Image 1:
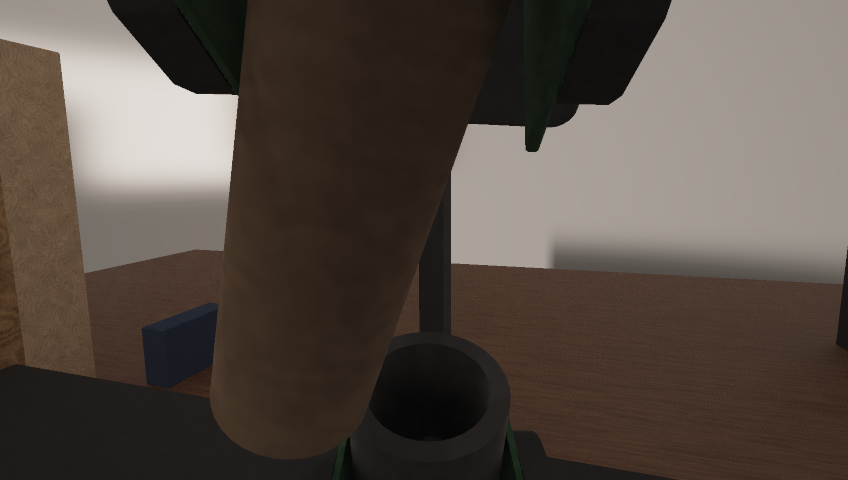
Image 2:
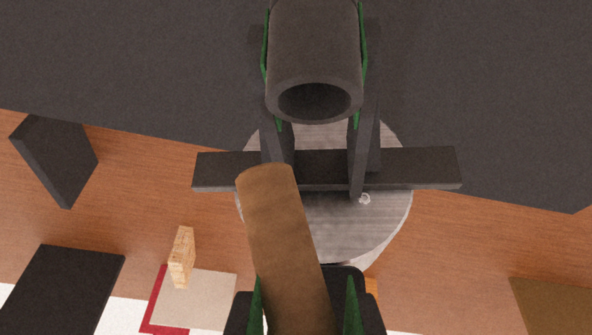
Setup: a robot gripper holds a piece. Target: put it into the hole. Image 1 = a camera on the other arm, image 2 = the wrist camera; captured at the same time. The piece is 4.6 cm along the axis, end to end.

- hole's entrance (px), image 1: [428, 386]
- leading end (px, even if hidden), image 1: [292, 392]
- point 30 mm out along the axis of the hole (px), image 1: [433, 149]
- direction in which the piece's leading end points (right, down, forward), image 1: [-0.29, 0.84, 0.47]
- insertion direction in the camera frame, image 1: [-0.01, 0.88, 0.47]
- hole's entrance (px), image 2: [313, 103]
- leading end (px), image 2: [263, 172]
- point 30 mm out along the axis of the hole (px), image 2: [315, 256]
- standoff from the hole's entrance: 11 mm
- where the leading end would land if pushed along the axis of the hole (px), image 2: [265, 128]
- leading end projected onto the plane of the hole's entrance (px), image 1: [307, 471]

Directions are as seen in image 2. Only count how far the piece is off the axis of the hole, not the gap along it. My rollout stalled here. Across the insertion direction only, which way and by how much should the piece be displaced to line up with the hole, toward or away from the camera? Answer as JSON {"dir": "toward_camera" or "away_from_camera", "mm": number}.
{"dir": "toward_camera", "mm": 13}

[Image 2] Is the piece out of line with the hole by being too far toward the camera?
No

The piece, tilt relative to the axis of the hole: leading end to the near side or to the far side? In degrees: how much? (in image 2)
far side, 1 degree
